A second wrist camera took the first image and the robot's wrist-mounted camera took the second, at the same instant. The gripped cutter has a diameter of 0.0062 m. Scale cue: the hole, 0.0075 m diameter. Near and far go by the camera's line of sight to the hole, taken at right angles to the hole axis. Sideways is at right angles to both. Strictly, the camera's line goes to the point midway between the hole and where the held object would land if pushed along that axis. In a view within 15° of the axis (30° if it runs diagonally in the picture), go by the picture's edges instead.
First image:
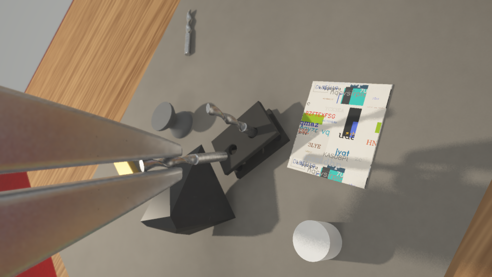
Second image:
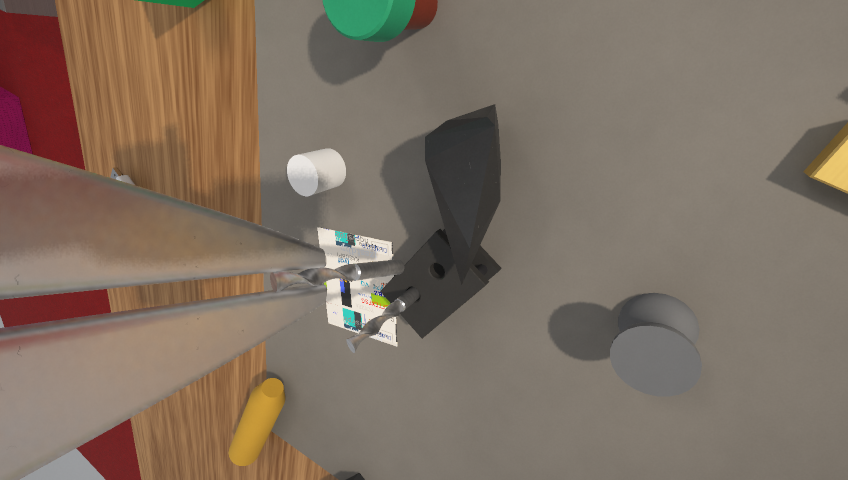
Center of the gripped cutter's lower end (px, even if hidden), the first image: (224,155)
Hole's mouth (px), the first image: (232,149)
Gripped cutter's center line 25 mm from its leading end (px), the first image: (196,159)
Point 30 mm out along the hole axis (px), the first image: (203,137)
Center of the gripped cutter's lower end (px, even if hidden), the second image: (399,266)
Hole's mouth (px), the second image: (436,271)
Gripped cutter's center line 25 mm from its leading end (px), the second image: (357,271)
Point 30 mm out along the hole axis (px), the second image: (399,301)
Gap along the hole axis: 16 mm
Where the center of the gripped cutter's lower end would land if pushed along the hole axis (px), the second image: (418,253)
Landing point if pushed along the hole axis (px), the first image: (238,161)

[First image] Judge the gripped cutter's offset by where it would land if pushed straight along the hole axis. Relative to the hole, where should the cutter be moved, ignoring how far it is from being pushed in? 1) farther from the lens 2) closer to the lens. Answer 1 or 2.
1

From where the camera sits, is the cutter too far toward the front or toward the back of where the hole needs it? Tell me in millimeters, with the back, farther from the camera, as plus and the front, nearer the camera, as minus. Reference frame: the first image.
-10 mm

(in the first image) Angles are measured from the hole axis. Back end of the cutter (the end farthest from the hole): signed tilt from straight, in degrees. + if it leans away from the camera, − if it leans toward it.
-7°

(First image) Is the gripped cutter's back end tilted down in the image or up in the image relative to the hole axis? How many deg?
16° down
